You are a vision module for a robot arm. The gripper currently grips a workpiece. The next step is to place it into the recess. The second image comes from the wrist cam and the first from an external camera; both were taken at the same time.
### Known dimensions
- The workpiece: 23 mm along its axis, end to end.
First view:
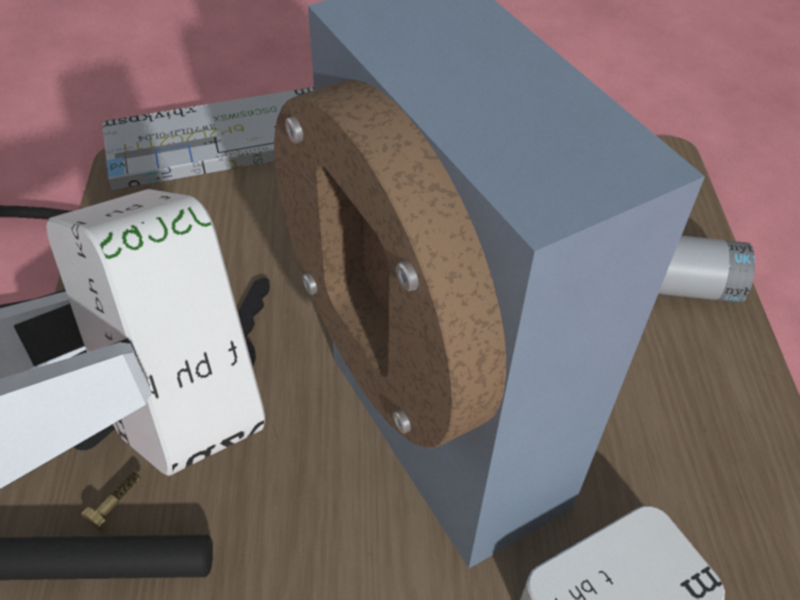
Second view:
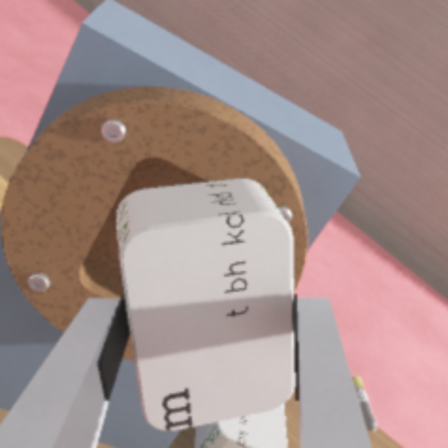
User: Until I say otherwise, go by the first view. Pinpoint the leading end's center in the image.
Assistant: [204, 308]

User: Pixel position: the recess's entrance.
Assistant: [353, 276]

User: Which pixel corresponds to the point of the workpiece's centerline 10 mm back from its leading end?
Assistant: [163, 324]

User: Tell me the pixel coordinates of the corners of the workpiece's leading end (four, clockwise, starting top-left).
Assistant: [141, 189], [207, 200], [270, 434], [201, 393]

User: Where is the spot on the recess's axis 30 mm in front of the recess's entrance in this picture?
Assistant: [249, 319]

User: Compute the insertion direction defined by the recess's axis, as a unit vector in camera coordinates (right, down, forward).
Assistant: [0.86, -0.38, 0.33]

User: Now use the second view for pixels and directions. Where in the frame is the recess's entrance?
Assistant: [160, 245]

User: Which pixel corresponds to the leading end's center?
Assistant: [200, 281]

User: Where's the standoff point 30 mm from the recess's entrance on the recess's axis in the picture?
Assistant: [150, 297]

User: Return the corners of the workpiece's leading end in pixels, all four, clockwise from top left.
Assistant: [115, 194], [264, 177], [270, 354], [142, 377]

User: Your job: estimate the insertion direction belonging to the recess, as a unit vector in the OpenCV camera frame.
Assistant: [-0.06, -0.50, 0.86]

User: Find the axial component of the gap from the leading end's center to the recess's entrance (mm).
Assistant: 41.8

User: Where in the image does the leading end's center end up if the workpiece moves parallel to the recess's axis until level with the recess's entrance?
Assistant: [206, 209]

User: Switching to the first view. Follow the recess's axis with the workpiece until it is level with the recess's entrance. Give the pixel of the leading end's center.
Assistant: [364, 243]

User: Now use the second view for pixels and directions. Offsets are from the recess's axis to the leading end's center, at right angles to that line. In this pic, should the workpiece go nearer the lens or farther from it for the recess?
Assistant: Farther

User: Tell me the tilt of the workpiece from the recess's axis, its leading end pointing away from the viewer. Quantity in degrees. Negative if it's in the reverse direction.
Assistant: 7

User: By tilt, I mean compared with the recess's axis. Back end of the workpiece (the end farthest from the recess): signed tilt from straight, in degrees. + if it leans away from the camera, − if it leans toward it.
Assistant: -7°

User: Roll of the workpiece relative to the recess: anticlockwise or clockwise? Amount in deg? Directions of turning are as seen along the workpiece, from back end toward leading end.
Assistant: 32 deg anticlockwise

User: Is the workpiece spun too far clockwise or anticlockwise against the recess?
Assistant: anticlockwise

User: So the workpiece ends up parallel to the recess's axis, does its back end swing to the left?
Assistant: yes

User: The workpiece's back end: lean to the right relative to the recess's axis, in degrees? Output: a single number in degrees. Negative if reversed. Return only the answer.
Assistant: 10

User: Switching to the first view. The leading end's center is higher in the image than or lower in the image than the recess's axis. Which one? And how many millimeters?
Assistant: 6.6 mm higher
